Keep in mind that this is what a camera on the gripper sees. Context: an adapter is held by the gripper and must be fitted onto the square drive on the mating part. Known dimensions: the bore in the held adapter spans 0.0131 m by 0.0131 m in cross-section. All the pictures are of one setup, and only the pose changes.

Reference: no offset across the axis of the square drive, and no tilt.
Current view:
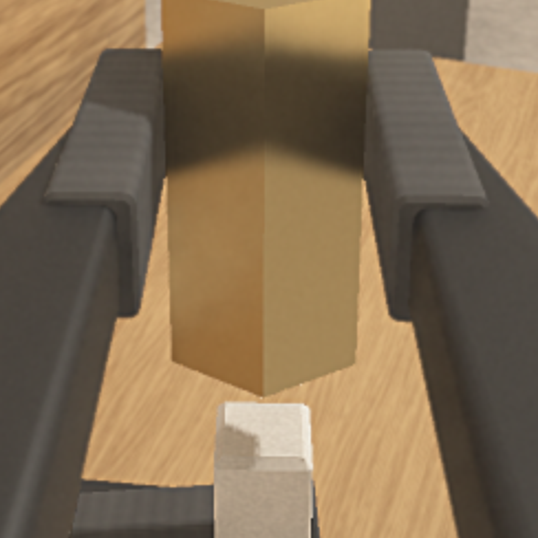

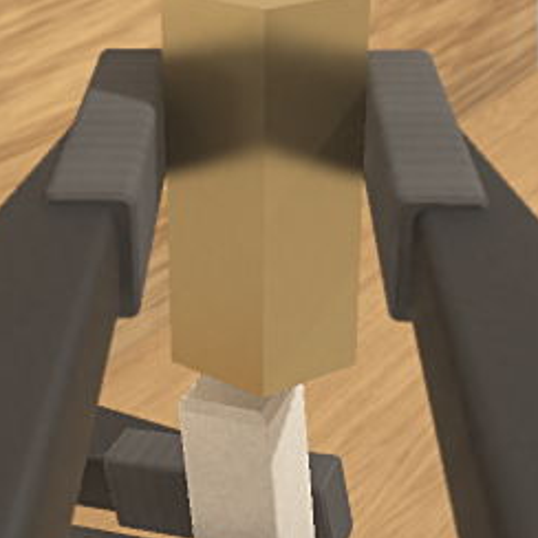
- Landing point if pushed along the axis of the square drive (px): (267, 377)

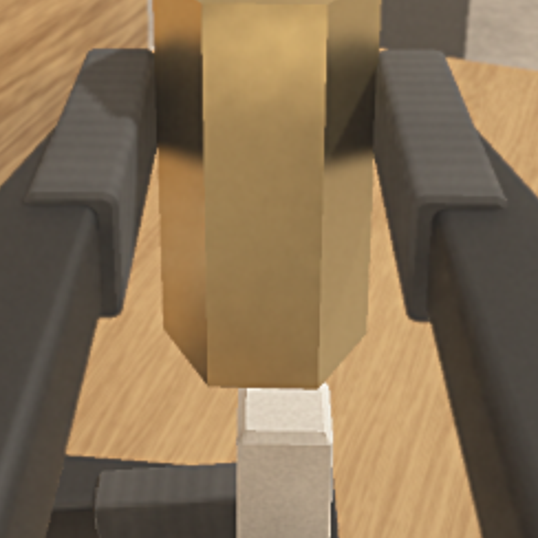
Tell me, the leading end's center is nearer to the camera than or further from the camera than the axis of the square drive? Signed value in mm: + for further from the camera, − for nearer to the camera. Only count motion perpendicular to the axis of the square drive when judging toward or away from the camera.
-4
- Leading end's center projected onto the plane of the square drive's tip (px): (264, 424)

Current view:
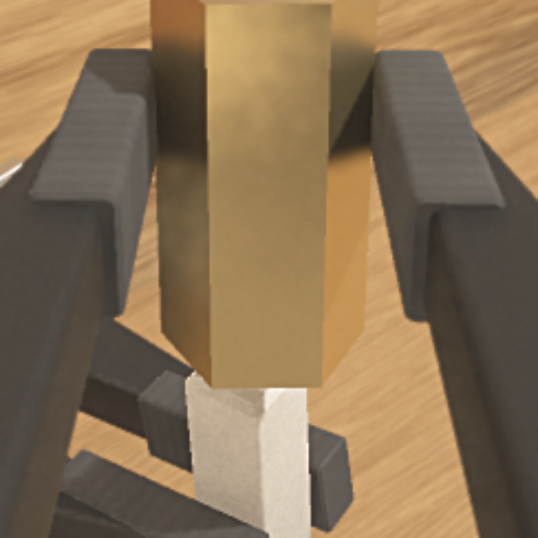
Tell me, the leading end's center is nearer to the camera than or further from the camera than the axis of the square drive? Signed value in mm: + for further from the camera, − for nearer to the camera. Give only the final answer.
-9
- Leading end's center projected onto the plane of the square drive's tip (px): (266, 410)

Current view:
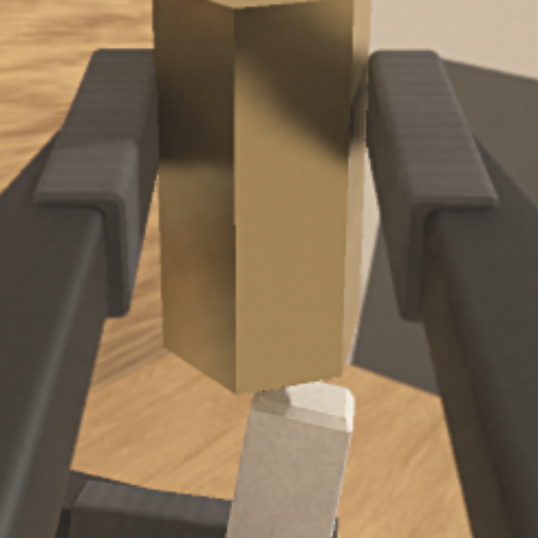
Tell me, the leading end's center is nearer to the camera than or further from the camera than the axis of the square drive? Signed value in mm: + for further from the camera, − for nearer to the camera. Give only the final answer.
1
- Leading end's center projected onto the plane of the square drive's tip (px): (254, 379)

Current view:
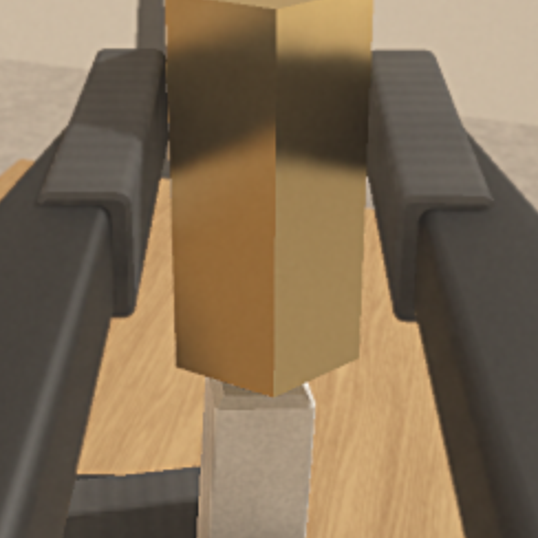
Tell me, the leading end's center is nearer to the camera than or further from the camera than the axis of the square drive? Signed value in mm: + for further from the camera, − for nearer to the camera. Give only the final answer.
0
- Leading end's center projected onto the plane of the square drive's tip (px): (260, 374)

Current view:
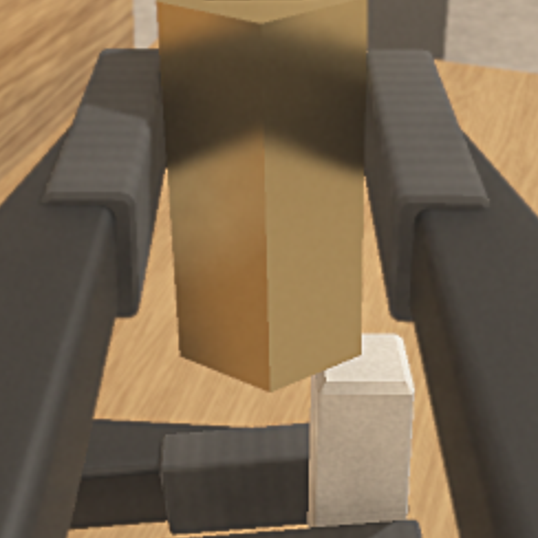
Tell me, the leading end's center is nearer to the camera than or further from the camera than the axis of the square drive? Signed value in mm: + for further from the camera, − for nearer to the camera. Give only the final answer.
-4
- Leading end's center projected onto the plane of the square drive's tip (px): (269, 372)

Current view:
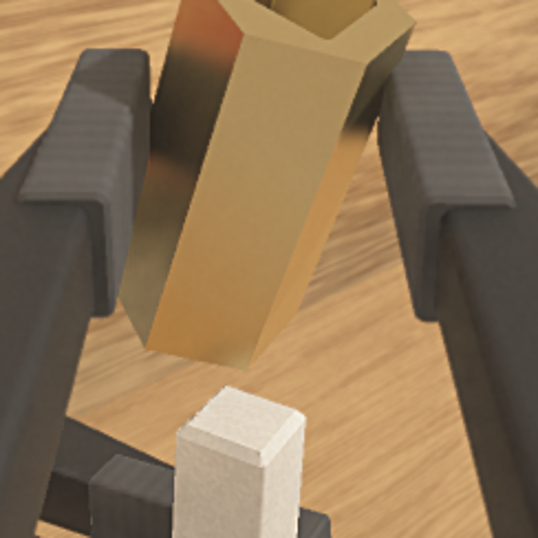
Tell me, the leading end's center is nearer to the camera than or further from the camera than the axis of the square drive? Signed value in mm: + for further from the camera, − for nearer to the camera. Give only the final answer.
9
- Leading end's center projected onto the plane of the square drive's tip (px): (197, 374)
